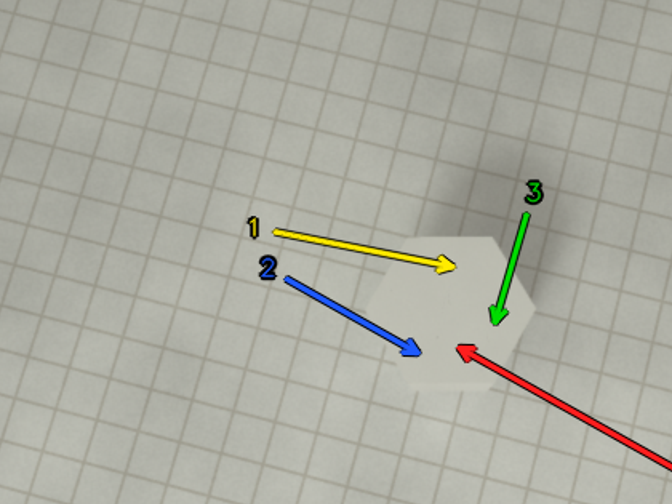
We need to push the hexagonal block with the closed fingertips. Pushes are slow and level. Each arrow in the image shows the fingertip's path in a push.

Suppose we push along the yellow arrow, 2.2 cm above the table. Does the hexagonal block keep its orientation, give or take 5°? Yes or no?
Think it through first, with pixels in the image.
The push goes from [275, 231] to [452, 266].
In the image, it goes mostly right.
The center of mass is at [450, 319]. Projected to the push's height, it's at [450, 313].
The push's line passes above the center of mass.
Pushing right, above the center of mass, turns it clockwise.
Answer: No
